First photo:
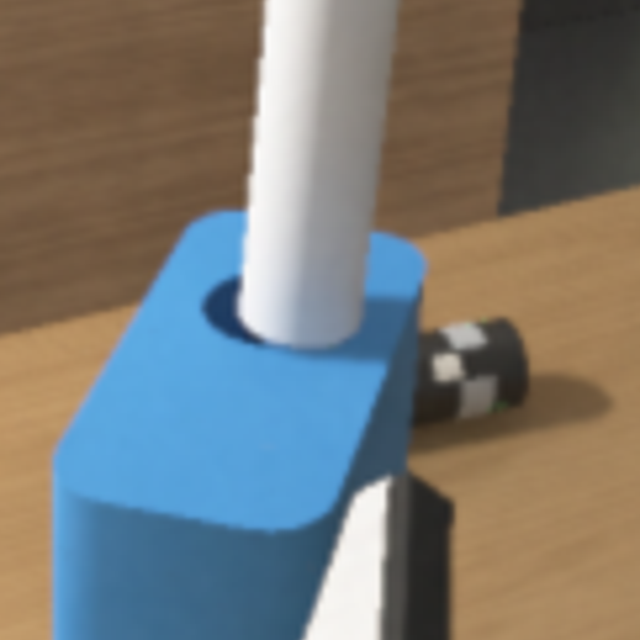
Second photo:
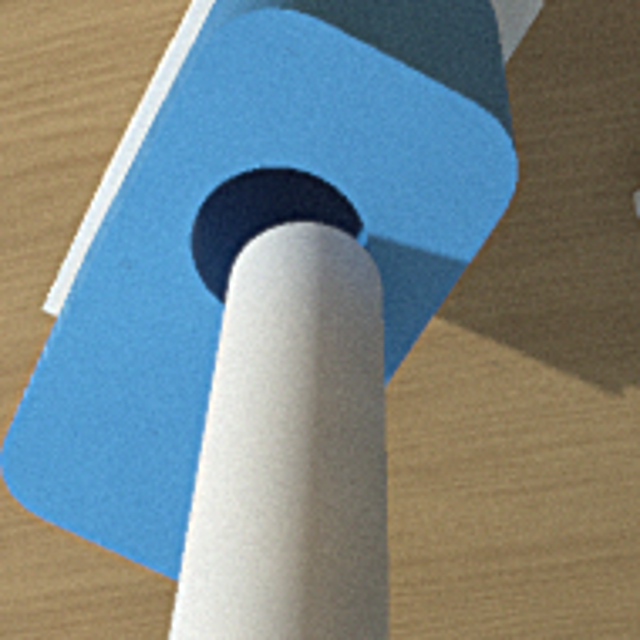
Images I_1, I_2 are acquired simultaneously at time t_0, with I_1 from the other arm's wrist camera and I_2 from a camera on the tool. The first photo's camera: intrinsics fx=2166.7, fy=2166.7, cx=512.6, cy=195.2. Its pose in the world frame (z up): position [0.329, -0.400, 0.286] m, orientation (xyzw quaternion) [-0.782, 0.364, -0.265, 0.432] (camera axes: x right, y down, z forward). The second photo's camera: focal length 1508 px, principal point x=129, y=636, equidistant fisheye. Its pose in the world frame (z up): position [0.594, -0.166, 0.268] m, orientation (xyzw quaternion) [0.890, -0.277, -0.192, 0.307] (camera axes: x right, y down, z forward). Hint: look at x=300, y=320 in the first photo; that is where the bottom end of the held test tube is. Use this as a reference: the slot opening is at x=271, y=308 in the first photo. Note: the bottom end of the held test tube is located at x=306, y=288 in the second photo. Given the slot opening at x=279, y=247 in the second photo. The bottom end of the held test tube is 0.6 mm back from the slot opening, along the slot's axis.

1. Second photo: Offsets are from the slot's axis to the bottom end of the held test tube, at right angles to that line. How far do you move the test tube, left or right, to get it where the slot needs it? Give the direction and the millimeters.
3.9 mm left
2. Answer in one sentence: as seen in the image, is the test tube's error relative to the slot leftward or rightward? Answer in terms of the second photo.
Its error is rightward.
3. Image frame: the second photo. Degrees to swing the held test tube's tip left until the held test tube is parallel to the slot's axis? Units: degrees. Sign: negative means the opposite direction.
-2.3
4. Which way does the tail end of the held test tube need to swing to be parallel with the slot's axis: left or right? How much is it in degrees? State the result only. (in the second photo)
2.3 degrees left
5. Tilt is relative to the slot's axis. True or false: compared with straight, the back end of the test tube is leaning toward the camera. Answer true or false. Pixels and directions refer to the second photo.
true
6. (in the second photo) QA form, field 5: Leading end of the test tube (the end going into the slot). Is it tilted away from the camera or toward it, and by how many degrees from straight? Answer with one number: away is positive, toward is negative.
2.1°
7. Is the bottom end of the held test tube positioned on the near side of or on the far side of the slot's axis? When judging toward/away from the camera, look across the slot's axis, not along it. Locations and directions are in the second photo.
far side
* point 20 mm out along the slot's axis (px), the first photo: x=278, y=191
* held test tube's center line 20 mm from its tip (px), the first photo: x=312, y=201
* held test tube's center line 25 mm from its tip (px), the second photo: x=298, y=395
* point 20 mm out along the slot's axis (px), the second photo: x=262, y=331
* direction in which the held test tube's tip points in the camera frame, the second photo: [0.13, -0.63, 0.76]
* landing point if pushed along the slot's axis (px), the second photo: x=306, y=285
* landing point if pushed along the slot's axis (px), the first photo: x=300, y=324
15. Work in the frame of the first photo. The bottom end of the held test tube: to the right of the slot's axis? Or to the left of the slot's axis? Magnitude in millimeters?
4.3 mm right
